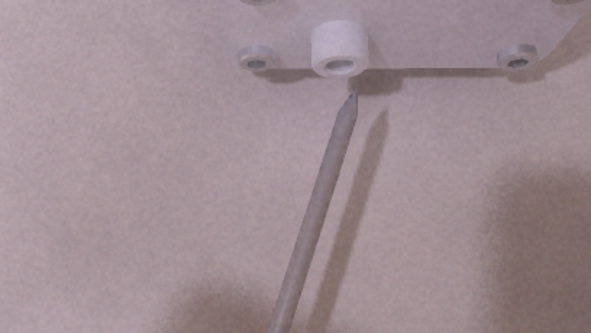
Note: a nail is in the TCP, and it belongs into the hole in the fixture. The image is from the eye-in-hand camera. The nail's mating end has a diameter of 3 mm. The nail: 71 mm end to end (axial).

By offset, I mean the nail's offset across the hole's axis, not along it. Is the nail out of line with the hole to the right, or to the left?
right

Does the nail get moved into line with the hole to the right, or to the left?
left

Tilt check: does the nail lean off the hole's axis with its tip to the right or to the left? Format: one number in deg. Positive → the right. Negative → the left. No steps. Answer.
19

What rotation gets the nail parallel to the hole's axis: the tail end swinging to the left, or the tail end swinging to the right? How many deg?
19° right

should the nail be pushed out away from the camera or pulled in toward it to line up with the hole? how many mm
pulled in toward the camera, 3 mm

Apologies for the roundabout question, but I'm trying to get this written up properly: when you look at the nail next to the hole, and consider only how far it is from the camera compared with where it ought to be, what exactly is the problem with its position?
It's too far from the camera
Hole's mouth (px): (340,67)
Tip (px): (356,88)
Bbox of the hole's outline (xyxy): [326, 61, 354, 73]
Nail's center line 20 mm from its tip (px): (318,206)
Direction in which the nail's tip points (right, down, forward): [0.32, -0.91, 0.26]
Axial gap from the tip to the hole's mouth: 2 mm
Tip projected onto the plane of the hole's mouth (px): (355,73)
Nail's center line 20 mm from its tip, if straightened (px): (362,213)
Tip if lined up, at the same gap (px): (340,82)
